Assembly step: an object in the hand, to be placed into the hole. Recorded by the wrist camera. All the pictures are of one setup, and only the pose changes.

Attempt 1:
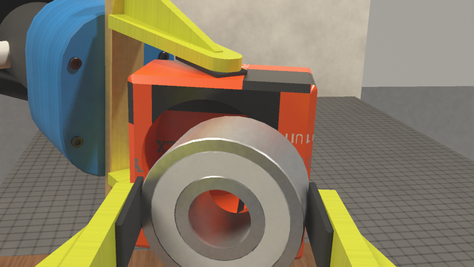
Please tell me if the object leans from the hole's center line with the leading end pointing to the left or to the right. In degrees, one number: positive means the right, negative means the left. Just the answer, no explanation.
+6
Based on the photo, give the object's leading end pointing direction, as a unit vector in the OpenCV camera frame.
[0.19, -0.29, 0.94]

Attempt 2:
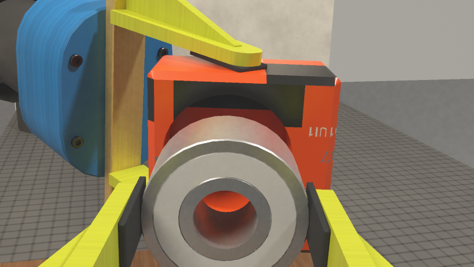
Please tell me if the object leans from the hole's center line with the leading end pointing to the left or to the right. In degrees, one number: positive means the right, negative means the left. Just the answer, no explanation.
0
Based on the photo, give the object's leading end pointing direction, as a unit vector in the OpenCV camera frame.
[-0.01, -0.30, 0.95]

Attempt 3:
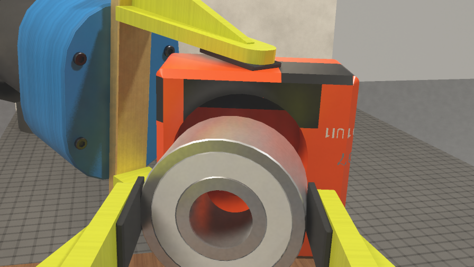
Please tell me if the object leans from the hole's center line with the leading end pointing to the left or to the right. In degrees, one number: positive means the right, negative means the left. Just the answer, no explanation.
+9
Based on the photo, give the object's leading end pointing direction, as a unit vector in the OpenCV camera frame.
[0.15, -0.30, 0.94]

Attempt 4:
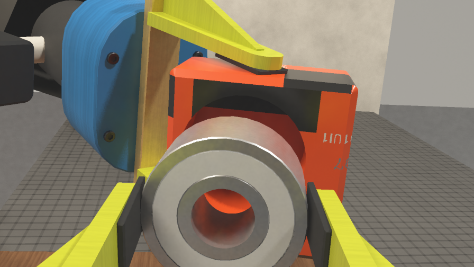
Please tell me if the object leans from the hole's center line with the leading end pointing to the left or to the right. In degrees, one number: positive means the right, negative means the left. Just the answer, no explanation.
-2
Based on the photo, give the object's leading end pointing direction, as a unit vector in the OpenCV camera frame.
[0.09, -0.27, 0.96]
